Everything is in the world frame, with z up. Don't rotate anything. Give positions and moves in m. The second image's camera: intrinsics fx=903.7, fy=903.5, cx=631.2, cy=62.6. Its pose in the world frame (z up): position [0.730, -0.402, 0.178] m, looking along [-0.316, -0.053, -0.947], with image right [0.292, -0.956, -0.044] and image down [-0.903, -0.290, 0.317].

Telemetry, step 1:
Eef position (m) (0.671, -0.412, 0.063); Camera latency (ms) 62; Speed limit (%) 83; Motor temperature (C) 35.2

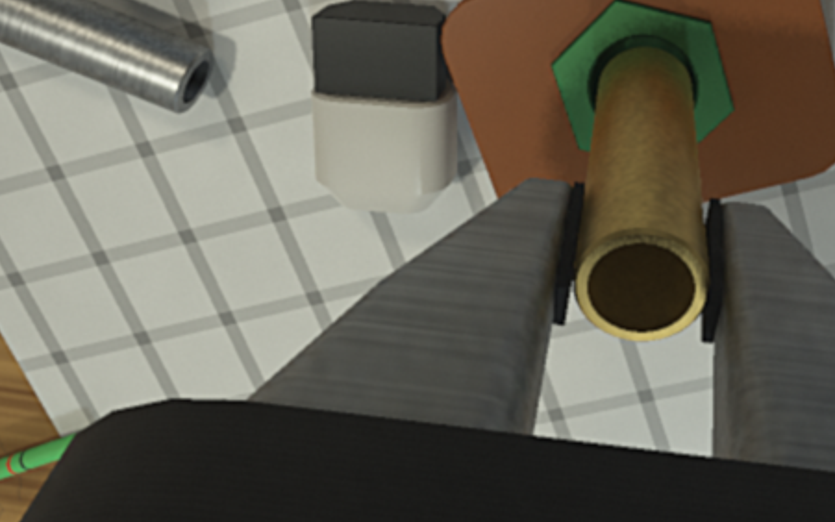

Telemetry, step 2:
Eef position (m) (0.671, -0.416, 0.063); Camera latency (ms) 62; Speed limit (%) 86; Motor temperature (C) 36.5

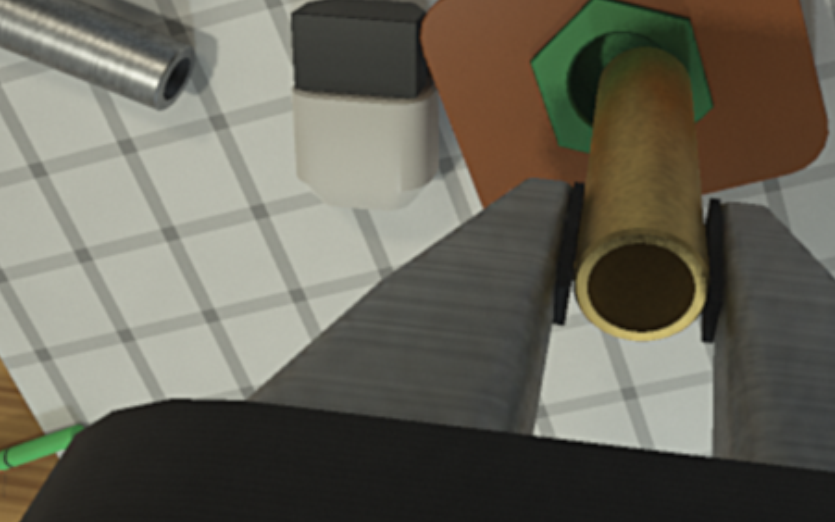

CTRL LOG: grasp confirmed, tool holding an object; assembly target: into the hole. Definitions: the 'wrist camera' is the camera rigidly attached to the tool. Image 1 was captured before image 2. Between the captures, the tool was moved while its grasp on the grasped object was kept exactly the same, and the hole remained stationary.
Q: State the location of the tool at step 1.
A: (0.671, -0.412, 0.063)

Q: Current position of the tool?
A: (0.671, -0.416, 0.063)
